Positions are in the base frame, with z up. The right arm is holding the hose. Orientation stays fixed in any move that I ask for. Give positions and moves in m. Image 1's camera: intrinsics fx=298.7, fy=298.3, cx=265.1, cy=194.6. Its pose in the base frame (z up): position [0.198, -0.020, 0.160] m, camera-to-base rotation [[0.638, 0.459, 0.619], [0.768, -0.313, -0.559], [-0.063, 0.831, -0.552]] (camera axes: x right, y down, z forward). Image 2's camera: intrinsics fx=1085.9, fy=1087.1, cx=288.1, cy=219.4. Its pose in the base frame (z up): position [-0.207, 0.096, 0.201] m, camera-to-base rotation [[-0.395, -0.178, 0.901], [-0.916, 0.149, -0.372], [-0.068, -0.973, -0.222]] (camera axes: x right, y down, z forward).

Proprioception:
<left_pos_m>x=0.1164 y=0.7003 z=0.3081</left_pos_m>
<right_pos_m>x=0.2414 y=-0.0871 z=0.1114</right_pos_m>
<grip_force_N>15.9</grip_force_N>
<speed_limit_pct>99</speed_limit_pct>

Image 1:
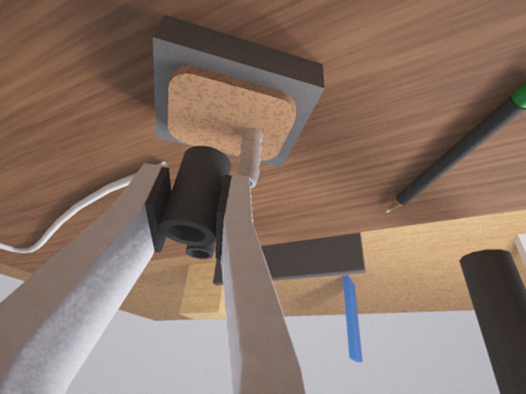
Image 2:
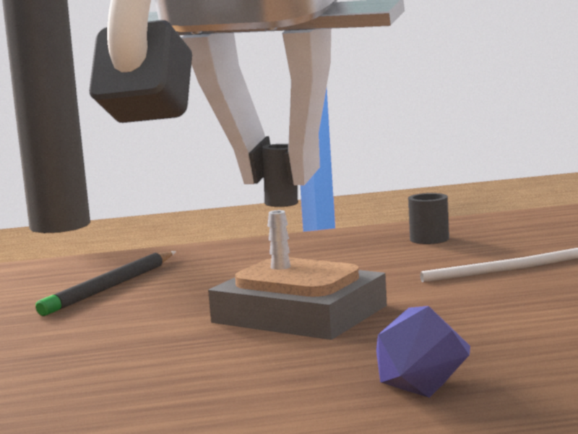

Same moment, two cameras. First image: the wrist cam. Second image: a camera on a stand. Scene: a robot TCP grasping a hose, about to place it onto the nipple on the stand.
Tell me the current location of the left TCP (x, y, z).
x=0.1164 y=0.7003 z=0.3081

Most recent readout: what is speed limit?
99%

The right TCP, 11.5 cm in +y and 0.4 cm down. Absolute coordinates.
x=0.2414 y=0.0279 z=0.1074
